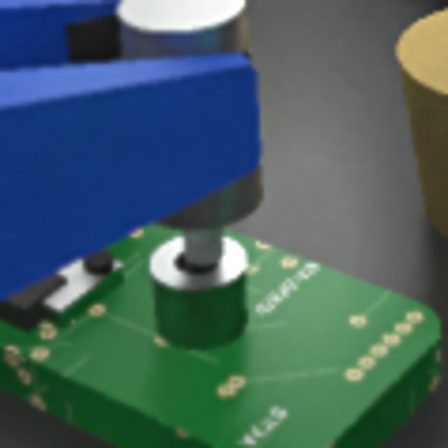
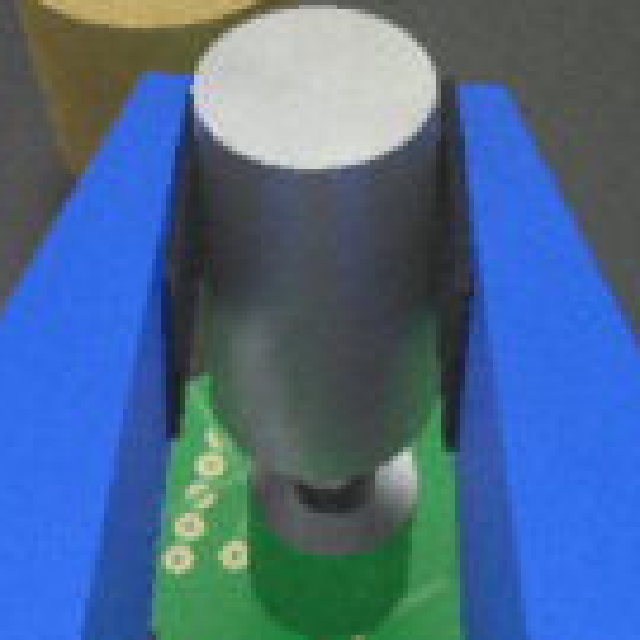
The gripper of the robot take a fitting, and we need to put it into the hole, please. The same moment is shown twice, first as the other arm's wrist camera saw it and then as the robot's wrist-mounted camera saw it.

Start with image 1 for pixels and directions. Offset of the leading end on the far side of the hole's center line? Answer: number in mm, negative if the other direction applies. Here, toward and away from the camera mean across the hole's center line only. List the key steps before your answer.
Image 1: leading end at x=205, y=255, hole at x=197, y=261
Image 2: leading end at x=325, y=457, hole at x=332, y=475
Let g be the gap along the axis, d the offset away from image 1's camera, and s the offset to the right in image 1
s ≈ 0.9 mm
In image 1 it looks 0.6 mm out along the axis: 0.82 g + 0.57 d = 0.6
In image 2 it looks -0.5 mm across the axis (right is positive): -0.96 d + 0.27 s = -0.5
Solving: g = 0.2 mm, d = 0.8 mm
Answer: +0.8
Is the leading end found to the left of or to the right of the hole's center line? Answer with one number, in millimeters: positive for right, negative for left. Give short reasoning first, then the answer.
Leading end at x=205, y=255, hole at x=197, y=261
Gap along the axis ≈ 0.2 mm
Pushed straight in, it lands at x=205, y=256
Its miss has a component of 8.1 px right
Scale that way ≈ 8.91 px/mm
Offset = 8.1 / 8.91 = 0.9 mm
Answer: +0.9
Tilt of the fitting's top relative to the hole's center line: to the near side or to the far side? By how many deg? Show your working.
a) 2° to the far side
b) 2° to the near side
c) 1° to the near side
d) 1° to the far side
Leading end at x=205, y=255
30 mm back along its center line: x=181, y=10
If it were straight, that would be at x=187, y=15
The difference has a component of 5.3 px to the far side
At about 4.27 px/mm, that's 5.3 / 4.27 = 1.2 mm
Its top leans asin(1.2 / 30) = 2° that way, so its leading end points to the near side
Answer: a
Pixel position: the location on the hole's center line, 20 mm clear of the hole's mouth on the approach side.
x=185, y=105
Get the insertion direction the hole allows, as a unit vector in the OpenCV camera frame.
[0.09, 0.81, 0.58]
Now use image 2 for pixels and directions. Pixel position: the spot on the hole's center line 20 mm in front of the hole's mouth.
x=341, y=245
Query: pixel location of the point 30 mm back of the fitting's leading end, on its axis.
x=314, y=92
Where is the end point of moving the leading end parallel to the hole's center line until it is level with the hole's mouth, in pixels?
x=325, y=460
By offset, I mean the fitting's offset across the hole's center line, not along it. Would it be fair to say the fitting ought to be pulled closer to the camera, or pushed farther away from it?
pulled
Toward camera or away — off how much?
1.1 mm away from the camera.
